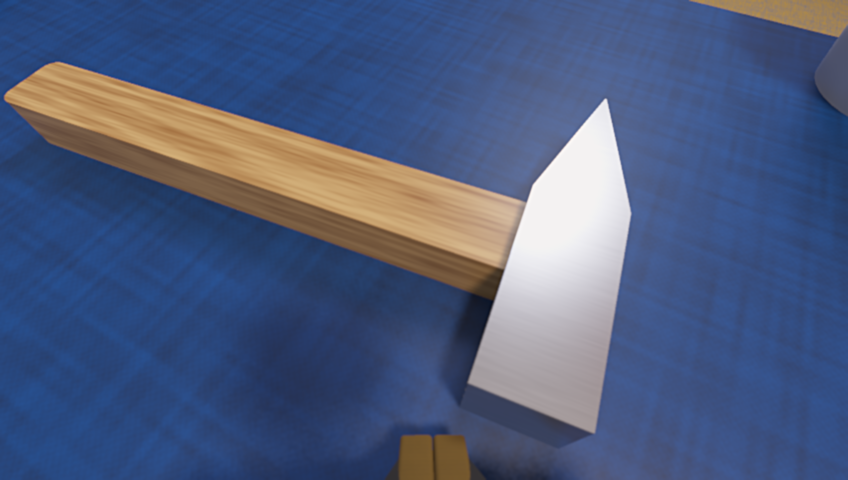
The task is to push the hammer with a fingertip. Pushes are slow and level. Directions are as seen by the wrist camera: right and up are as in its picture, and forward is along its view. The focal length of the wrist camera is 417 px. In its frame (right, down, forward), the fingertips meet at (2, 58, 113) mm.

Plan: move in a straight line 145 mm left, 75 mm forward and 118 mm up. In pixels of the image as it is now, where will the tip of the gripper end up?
(107, 107)

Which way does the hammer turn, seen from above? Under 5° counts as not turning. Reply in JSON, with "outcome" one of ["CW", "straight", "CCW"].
{"outcome": "CW"}

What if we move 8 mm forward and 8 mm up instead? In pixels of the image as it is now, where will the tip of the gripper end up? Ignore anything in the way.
(432, 412)

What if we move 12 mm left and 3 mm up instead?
(387, 444)

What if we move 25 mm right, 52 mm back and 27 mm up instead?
(611, 452)
